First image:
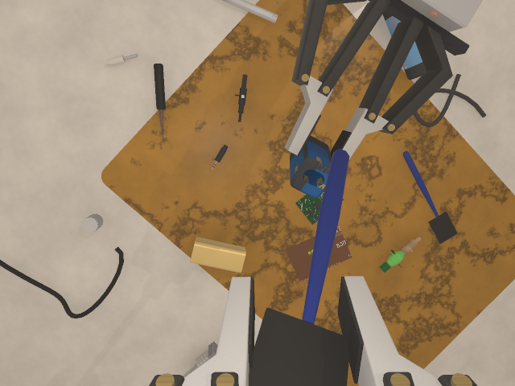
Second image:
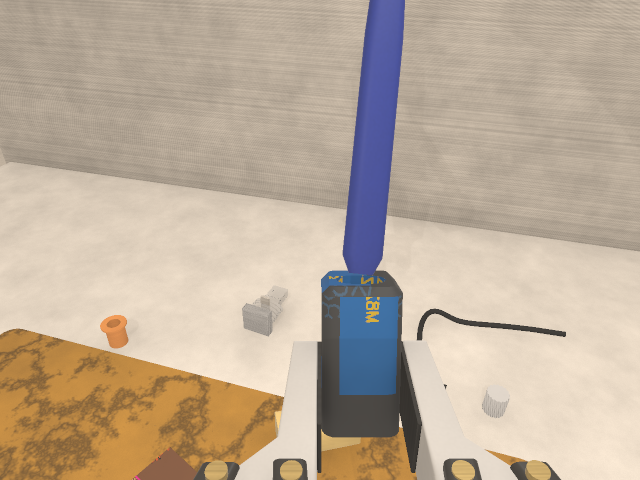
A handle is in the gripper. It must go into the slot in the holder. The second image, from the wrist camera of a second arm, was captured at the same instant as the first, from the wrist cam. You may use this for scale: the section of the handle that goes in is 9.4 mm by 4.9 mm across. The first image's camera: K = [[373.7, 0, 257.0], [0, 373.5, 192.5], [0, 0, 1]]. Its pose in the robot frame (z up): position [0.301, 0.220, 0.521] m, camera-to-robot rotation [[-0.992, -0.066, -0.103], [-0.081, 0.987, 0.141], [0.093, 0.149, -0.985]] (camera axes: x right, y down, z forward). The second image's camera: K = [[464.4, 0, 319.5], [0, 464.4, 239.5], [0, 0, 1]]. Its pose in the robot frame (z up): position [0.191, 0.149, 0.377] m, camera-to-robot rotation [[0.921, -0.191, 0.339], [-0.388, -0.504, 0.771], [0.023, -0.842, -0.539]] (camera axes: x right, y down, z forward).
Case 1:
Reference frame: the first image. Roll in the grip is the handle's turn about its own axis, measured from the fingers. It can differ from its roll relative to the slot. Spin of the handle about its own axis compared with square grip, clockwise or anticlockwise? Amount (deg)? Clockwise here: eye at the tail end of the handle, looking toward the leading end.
clockwise, 13°

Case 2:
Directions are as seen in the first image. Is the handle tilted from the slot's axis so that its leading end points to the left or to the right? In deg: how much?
right, 14°

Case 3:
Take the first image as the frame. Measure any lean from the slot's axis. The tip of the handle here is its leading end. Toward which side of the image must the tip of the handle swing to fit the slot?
Left

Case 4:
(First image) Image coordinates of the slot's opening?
[313, 178]

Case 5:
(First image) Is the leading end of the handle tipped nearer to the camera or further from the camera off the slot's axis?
nearer

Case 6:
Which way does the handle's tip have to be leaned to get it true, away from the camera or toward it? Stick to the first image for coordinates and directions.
Away

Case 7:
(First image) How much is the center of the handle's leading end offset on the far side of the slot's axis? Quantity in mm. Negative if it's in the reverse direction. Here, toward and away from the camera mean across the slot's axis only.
-16.7

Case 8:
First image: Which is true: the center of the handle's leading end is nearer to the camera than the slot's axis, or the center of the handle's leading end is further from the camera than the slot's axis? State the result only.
nearer

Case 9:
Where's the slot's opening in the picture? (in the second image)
[360, 279]

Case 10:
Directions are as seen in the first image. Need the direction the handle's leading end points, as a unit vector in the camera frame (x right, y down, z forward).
[0.27, -0.60, 0.75]

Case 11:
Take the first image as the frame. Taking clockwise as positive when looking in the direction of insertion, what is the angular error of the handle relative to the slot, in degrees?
-15°

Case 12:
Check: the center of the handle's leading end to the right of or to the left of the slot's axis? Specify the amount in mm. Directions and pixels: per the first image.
right, 19.1 mm

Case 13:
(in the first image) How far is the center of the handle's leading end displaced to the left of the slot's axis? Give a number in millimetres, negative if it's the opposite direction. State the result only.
-19.1

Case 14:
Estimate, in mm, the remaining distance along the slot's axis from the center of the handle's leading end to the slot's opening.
7.8 mm

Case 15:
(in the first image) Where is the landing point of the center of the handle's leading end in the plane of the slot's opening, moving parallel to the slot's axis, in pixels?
[340, 146]

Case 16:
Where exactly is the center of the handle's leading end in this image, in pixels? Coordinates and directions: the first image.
[341, 151]

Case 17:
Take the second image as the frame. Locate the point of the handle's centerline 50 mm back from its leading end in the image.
[381, 61]

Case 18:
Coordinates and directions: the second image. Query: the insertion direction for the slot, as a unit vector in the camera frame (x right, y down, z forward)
[0.00, 0.99, 0.17]

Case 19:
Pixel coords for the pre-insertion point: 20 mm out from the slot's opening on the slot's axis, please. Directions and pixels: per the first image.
[315, 194]

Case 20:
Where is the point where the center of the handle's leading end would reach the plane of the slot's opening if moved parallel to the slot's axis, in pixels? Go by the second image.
[360, 307]

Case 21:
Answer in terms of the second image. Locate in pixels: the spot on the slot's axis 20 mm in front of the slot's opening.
[361, 209]

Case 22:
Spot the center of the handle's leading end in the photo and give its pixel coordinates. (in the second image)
[360, 274]

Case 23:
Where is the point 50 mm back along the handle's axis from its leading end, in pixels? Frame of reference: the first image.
[330, 207]

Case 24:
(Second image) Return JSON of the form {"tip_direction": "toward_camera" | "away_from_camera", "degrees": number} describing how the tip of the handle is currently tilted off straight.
{"tip_direction": "toward_camera", "degrees": 14}

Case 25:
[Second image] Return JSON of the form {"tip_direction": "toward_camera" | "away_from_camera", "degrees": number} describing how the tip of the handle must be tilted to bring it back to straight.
{"tip_direction": "away_from_camera", "degrees": 14}
